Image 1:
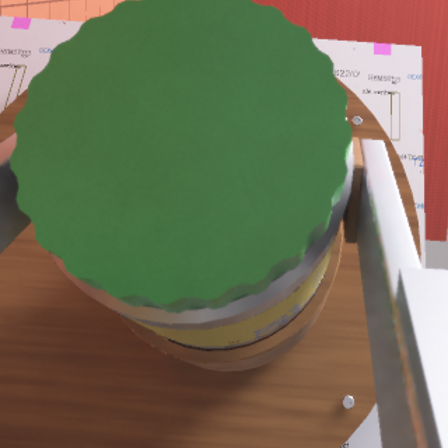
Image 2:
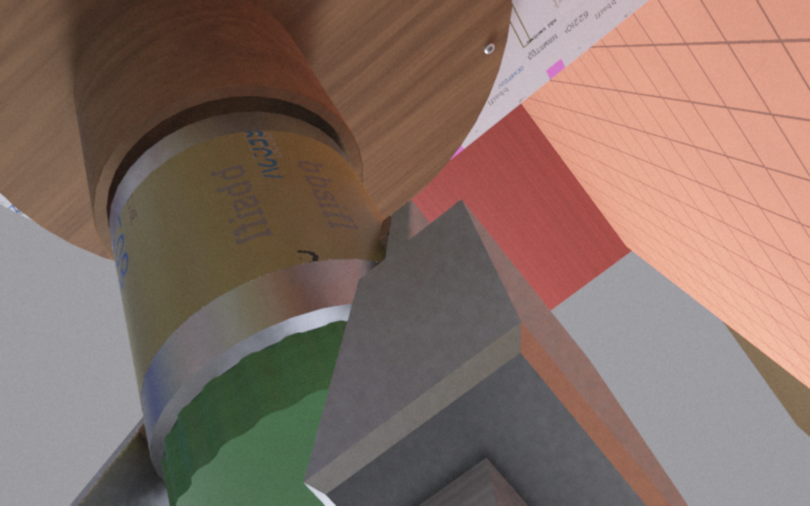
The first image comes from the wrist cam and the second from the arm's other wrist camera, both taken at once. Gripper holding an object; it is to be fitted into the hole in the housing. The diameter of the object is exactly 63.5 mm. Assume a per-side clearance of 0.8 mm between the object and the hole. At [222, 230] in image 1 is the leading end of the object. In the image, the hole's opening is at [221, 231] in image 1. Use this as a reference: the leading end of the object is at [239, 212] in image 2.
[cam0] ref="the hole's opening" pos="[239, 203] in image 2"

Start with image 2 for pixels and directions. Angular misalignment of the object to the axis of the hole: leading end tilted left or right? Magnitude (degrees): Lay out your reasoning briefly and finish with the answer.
Leading end at [239, 212]
50 mm back along its center line: [296, 358]
If it were straight, that would be at [295, 358]
The difference has a component of 0.1 px right
At about 4.75 px/mm, that's 0.1 / 4.75 = 0.0 mm
Its back end leans asin(0.0 / 50) = 0° that way
So: 0°

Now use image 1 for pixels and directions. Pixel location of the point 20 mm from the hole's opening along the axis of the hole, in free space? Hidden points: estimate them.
[215, 213]

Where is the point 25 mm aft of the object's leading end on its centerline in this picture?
[213, 206]

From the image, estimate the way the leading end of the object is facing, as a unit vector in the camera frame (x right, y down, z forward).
[-0.04, 0.44, 0.90]

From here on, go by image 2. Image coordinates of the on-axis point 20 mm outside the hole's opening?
[258, 253]

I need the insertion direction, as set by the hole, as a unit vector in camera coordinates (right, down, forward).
[-0.40, -0.67, 0.62]

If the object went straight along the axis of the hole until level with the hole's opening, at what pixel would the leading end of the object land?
[236, 204]

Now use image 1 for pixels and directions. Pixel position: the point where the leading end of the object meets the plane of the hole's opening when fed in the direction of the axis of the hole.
[223, 233]

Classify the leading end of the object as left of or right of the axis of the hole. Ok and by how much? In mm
0.6 mm right
